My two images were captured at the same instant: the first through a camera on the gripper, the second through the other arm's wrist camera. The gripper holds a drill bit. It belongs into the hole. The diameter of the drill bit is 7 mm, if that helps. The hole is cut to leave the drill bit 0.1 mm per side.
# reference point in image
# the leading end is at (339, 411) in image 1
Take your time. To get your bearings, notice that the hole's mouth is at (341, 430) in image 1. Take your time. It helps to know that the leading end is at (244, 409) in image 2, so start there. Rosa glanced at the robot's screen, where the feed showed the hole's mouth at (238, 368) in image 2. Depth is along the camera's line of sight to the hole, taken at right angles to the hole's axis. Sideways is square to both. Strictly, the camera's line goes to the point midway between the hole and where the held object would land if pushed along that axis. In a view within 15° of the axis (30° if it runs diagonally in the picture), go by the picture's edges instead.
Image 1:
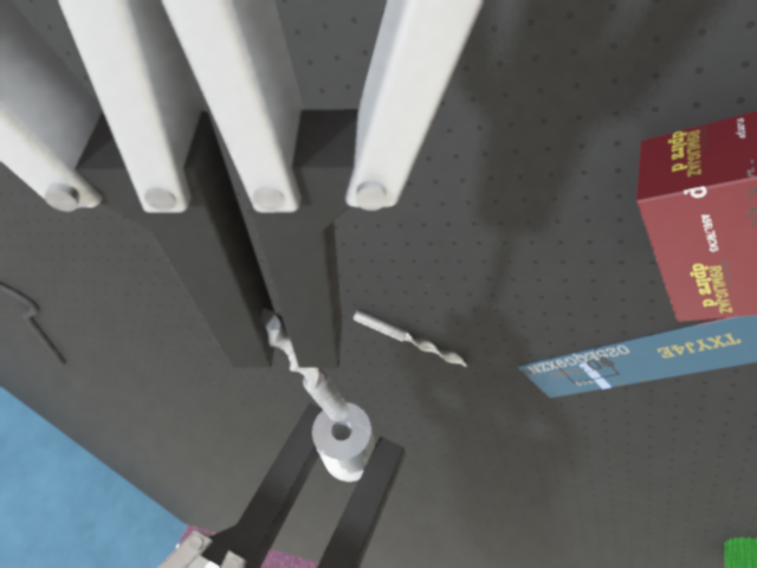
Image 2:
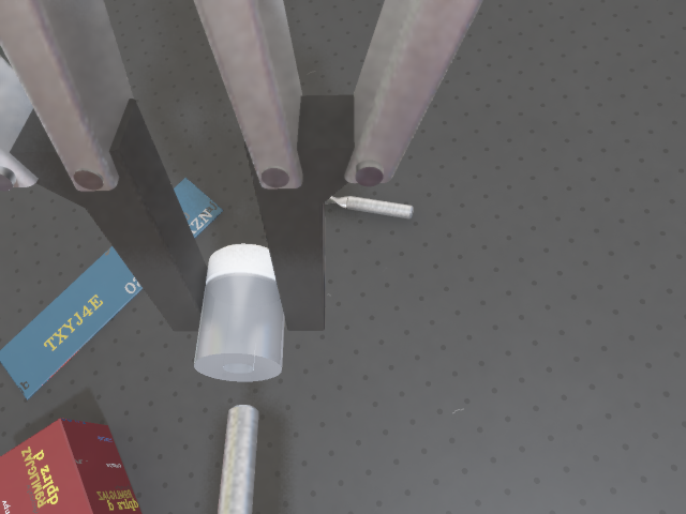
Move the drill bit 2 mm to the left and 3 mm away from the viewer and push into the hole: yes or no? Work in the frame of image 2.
No. That move goes the wrong way. Tilt the drill bit's rear end 6.5° away from the viewer, pivoting on its leading end. Shift the drill bit 2 mm to the left and 3 mm toward the viewer. Then guide it straight in.
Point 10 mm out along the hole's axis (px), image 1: (337, 420)
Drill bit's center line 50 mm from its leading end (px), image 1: (300, 360)
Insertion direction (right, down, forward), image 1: [0.07, 0.54, 0.84]
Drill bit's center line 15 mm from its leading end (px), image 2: (238, 477)
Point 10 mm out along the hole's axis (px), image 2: (234, 411)
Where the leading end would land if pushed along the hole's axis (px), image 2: (247, 372)
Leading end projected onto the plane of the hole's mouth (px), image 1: (342, 420)
